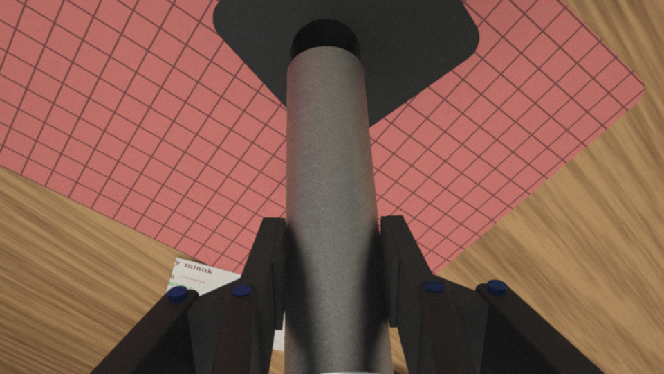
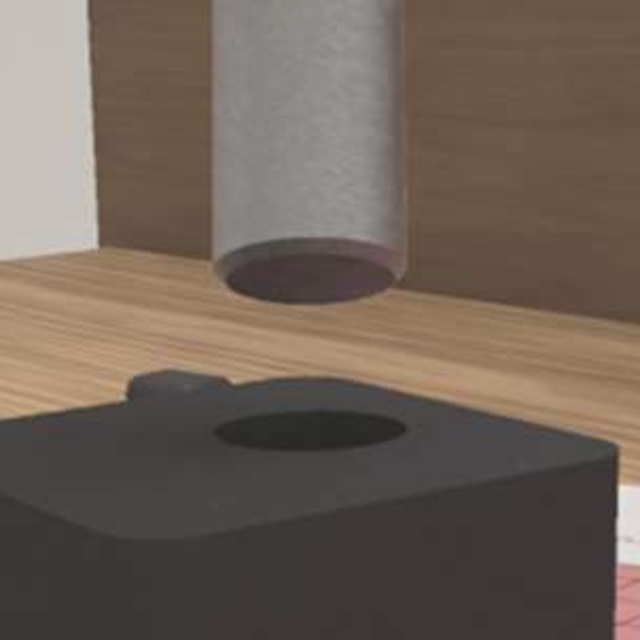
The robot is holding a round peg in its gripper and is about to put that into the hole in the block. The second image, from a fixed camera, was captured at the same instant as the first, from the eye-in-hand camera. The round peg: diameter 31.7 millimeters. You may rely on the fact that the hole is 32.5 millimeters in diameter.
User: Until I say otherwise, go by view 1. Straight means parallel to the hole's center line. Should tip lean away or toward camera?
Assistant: away
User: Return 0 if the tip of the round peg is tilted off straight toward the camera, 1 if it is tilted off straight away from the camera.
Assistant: 0
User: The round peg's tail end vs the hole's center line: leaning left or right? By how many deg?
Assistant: 0 deg
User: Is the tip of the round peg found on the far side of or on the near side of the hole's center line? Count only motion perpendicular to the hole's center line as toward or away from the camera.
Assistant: Near side
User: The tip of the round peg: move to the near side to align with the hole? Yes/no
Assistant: No
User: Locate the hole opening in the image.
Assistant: (325, 54)
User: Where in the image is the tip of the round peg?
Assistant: (325, 71)
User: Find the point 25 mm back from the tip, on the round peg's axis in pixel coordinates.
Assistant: (327, 119)
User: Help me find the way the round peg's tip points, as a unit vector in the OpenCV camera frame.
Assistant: [-0.04, -0.86, 0.50]
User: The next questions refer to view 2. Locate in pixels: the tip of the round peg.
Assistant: (309, 280)
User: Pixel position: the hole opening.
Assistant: (309, 430)
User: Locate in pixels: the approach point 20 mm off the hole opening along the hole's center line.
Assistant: (307, 310)
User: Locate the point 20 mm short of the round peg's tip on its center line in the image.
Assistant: (309, 163)
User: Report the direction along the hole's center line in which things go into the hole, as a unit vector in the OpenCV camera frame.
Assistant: [0.03, 0.96, 0.29]
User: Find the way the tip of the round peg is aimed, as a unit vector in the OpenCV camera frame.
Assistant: [0.00, 0.99, -0.15]
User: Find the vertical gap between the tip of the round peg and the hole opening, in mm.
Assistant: 25.1 mm
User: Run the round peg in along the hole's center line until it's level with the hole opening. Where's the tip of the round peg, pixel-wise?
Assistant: (312, 431)
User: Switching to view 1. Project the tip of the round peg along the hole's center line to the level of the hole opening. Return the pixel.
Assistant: (324, 52)
